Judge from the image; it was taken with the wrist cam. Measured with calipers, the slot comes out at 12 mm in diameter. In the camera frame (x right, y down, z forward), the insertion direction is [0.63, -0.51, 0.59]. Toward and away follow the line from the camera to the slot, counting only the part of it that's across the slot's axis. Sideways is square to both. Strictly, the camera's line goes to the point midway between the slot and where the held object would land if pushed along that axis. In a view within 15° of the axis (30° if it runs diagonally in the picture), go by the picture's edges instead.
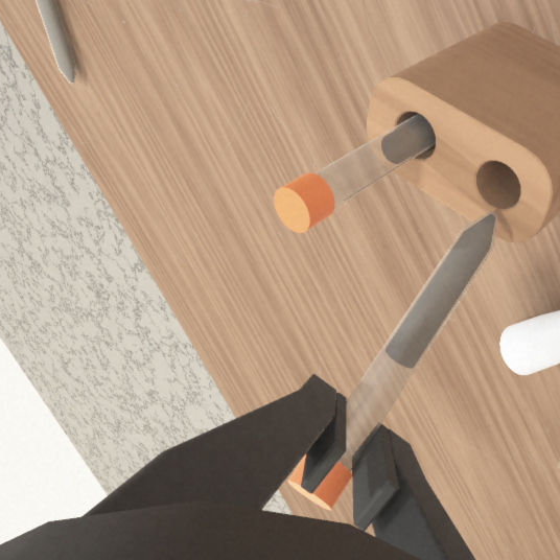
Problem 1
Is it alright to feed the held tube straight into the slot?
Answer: No. Tilt the held tube's rear end 16 deg up in the image and 14 deg toward the camera, pivoting on its tip. Move the held tube 4.7 mm up in the image and 3.9 mm toward the camera. Then push it straight in.
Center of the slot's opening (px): [497, 186]
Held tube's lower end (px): [493, 214]
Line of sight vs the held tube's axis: 57 deg
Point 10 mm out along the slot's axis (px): [473, 204]
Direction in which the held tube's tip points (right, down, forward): [0.53, -0.77, 0.35]
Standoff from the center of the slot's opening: 2.3 mm
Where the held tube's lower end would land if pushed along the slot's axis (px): [499, 210]
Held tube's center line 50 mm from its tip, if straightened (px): [354, 324]
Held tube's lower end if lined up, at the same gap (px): [491, 190]
